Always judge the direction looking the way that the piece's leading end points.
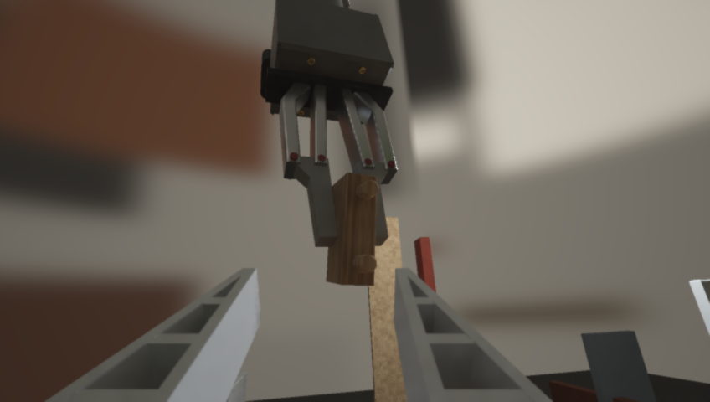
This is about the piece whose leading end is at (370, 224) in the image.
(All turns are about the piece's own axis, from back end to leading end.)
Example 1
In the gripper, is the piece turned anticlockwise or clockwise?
anticlockwise
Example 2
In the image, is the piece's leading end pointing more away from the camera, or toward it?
toward
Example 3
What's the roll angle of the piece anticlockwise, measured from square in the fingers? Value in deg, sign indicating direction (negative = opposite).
4
